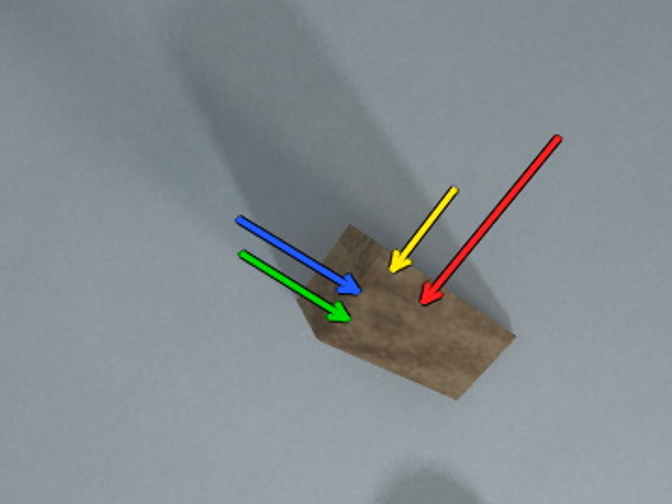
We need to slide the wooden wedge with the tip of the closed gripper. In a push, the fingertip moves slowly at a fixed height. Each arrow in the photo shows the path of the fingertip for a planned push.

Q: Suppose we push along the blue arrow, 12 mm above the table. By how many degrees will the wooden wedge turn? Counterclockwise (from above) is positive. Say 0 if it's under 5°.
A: 0
